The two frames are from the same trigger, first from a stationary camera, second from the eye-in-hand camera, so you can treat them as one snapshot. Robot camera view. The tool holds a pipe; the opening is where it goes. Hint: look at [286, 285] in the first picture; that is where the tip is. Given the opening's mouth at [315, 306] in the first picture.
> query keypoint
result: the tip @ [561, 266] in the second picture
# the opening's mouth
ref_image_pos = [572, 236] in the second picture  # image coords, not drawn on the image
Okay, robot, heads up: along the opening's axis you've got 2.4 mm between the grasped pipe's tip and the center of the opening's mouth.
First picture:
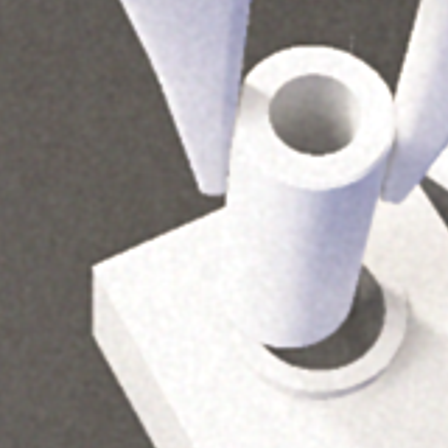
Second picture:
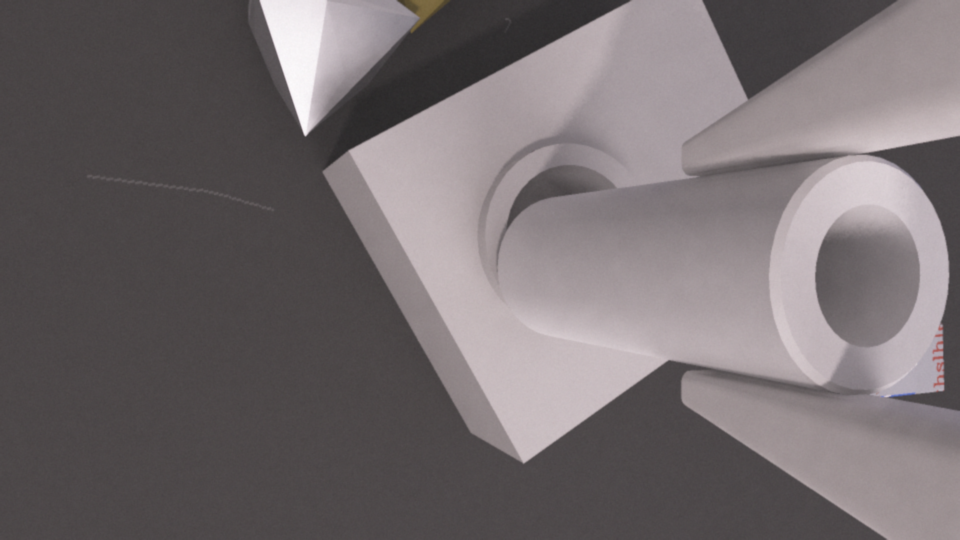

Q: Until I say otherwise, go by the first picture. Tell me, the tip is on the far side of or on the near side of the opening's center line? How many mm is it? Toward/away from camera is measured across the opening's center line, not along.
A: 3 mm to the far side
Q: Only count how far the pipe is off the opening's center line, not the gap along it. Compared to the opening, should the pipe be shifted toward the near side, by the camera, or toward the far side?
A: Toward the near side, 3 mm.
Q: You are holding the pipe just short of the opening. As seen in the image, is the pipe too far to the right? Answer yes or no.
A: No
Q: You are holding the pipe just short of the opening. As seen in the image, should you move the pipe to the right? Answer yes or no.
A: Yes
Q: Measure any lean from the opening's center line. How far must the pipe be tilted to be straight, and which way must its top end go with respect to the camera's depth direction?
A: 3 degrees, top end away from the camera
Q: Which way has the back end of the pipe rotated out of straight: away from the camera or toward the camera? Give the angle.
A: Toward the camera, 3°
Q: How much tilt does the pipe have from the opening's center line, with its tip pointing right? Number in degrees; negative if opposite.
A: 1
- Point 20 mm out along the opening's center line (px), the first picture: [325, 265]
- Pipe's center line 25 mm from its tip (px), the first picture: [294, 237]
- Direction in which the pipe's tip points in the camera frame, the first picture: [-0.01, 0.43, 0.90]
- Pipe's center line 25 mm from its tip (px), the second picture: [626, 268]
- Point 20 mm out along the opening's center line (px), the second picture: [618, 231]
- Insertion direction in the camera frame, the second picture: [-0.33, 0.00, 0.94]
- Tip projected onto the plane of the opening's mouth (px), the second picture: [556, 267]
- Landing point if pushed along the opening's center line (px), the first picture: [285, 289]
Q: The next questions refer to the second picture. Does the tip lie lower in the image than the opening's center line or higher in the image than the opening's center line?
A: Lower
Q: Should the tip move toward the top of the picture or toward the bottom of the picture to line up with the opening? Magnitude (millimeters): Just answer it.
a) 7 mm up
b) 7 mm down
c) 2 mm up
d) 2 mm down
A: a
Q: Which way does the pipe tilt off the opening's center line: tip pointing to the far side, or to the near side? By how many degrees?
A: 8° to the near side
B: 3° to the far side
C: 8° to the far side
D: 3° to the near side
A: D
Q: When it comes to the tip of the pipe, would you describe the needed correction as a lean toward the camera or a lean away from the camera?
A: Away
